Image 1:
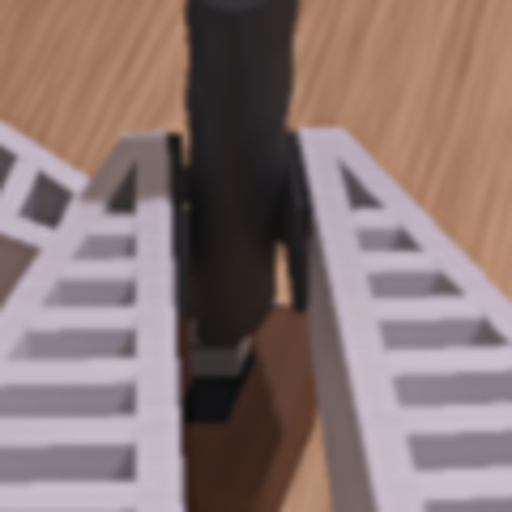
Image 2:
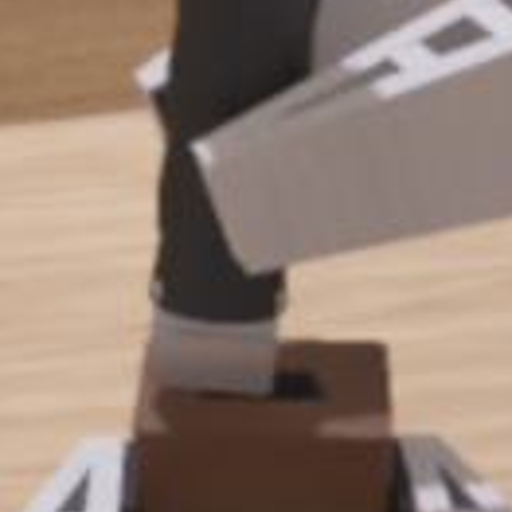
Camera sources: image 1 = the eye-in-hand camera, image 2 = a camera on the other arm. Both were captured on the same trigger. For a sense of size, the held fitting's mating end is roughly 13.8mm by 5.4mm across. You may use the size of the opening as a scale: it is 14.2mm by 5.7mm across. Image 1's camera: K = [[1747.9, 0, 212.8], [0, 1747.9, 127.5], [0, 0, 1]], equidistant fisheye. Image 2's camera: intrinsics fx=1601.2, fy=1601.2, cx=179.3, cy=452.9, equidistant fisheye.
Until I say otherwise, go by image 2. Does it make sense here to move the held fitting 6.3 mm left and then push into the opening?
Not yet. That move goes the wrong way. Swing the held fitting's back end 5.6° left, pivoting on its tip. Move the held fitting 6.3 mm right. Then push it straight in.
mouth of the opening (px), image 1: [217, 382]
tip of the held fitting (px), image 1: [229, 336]
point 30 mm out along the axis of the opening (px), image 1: [223, 223]
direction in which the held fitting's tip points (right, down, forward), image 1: [-0.01, 0.61, 0.79]
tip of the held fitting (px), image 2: [209, 377]
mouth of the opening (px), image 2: [264, 383]
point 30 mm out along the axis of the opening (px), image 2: [266, 142]
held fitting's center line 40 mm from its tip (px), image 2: [243, 43]
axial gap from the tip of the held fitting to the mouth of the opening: 1.1 mm
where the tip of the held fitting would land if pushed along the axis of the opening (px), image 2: [209, 386]
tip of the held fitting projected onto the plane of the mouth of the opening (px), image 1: [229, 342]

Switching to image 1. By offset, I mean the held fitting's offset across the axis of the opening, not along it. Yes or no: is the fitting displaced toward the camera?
No

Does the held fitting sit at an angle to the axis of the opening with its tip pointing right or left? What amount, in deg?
right, 0.3°
